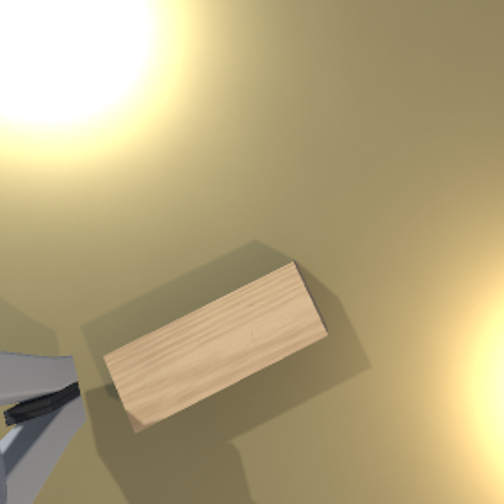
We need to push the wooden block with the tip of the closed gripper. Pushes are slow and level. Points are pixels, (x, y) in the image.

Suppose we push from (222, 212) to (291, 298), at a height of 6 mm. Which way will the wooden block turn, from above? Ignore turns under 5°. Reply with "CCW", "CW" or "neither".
CW
